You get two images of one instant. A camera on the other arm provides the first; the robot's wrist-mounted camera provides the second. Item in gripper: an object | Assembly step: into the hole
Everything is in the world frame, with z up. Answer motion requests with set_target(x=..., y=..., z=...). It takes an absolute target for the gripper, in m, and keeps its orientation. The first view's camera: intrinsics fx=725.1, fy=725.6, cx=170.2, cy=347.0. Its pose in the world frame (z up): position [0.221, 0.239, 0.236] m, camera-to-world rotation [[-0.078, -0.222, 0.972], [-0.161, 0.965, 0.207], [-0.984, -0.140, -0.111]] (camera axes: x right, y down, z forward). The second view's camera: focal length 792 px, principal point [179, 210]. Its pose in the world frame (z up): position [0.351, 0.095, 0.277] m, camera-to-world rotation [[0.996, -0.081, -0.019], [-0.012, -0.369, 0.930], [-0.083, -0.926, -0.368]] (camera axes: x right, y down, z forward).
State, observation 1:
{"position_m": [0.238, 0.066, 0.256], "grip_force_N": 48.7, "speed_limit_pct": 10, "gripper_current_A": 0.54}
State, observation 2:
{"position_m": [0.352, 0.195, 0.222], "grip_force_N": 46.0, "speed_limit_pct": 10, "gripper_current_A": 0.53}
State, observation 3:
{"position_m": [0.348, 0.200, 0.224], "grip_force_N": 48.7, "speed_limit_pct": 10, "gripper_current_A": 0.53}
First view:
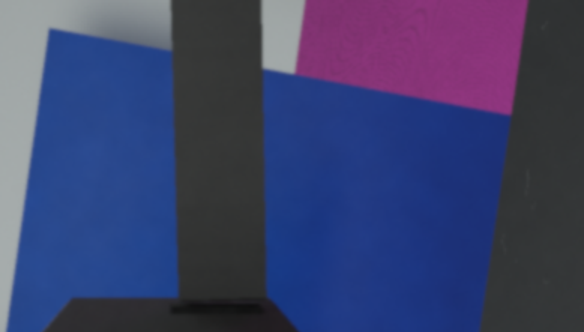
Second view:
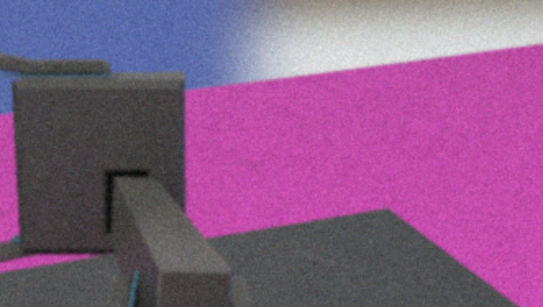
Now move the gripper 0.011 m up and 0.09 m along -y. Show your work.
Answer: Now at [0.348, 0.200, 0.224]
Move by [0.000, -0.090, 0.011]
x: 0.348 + 0.000 = 0.348
y: 0.200 - 0.090 = 0.110
z: 0.224 + 0.011 = 0.235
=> set_target(x=0.348, y=0.110, z=0.235)
